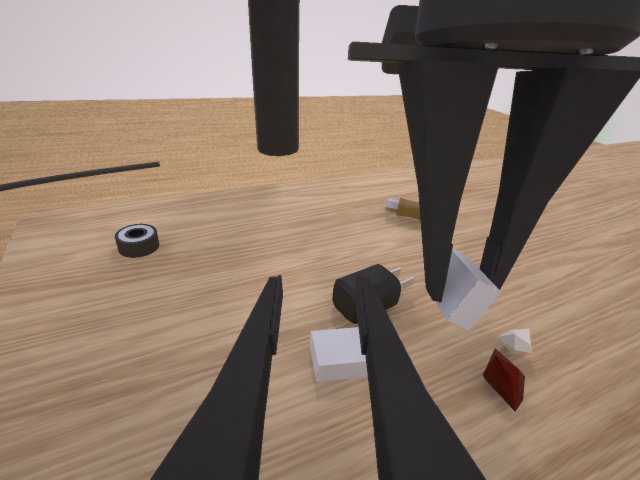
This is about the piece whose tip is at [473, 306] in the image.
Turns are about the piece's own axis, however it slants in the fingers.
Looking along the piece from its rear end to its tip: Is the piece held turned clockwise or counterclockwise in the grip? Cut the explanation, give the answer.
Counterclockwise
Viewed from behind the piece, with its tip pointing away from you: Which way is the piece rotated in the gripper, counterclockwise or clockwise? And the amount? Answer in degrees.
26 degrees counterclockwise
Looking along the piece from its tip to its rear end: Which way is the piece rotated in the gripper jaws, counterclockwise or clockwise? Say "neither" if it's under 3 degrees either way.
Clockwise
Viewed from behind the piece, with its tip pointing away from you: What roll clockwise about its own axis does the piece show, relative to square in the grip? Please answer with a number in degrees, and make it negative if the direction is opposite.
-26
